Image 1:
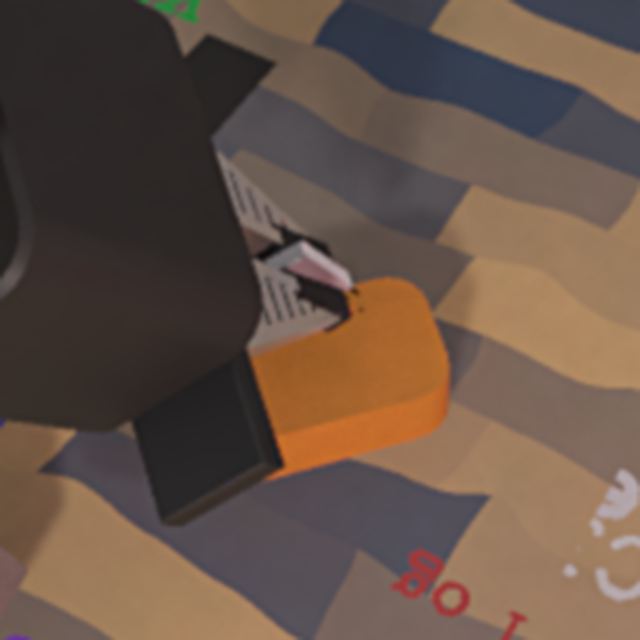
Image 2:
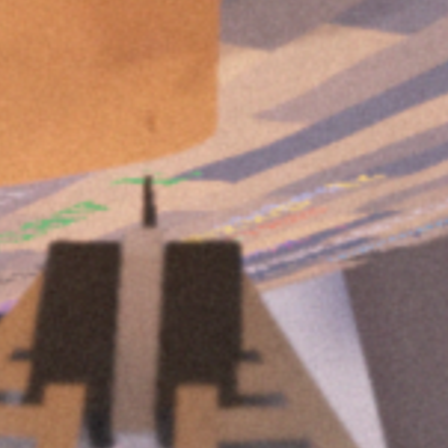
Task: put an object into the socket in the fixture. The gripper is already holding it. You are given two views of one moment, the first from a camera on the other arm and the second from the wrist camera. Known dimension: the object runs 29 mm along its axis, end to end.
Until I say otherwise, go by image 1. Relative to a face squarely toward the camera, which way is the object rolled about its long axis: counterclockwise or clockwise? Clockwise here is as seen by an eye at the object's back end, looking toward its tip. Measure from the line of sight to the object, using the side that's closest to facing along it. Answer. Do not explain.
Clockwise
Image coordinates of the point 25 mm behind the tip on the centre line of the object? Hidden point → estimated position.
(294, 263)
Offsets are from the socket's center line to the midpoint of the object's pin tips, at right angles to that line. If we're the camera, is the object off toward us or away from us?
toward us
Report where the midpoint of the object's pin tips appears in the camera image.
(347, 298)
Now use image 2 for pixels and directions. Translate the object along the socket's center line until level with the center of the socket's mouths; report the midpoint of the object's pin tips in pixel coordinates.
(137, 124)
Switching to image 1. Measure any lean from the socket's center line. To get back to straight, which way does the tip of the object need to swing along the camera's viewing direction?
Toward the camera
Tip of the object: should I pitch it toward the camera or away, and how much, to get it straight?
Toward, 17°
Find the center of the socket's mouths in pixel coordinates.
(350, 311)
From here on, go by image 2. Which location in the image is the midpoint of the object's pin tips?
(150, 192)
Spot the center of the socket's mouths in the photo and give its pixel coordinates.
(153, 123)
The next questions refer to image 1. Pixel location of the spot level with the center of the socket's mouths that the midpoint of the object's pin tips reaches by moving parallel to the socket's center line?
(349, 318)
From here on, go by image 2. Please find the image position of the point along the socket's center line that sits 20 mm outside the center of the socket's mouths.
(192, 309)
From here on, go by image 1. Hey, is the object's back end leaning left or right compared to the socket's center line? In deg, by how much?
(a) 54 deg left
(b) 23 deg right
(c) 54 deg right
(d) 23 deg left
d
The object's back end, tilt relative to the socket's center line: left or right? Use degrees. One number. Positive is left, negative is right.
23
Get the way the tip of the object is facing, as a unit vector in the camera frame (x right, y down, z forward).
[0.28, 0.23, 0.93]
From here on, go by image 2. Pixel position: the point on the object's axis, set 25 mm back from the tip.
(140, 414)
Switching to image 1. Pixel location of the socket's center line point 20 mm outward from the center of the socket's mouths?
(344, 255)
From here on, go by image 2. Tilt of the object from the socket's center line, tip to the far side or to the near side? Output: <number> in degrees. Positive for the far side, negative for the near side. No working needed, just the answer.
26
